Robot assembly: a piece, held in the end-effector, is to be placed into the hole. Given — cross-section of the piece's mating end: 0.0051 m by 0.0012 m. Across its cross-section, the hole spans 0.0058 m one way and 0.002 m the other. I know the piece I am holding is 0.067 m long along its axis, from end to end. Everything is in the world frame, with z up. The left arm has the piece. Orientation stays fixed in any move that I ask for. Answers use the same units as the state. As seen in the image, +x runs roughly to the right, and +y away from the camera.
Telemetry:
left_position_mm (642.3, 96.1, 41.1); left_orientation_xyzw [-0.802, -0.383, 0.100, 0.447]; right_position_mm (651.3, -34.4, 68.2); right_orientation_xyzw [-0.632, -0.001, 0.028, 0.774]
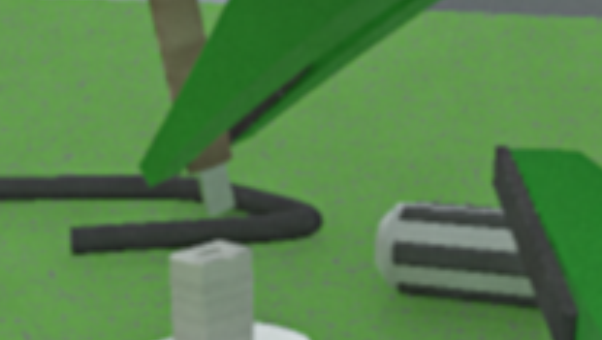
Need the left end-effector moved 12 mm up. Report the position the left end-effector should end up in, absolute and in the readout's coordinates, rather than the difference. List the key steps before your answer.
Now at (642.3, 96.1, 41.1)
Move by (0.0, 0.0, 12.0)
x: 642.3 + 0.0 = 642.3
y: 96.1 + 0.0 = 96.1
z: 41.1 + 12.0 = 53.1
So: (642.3, 96.1, 53.1)

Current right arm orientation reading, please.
[-0.632, -0.001, 0.028, 0.774]
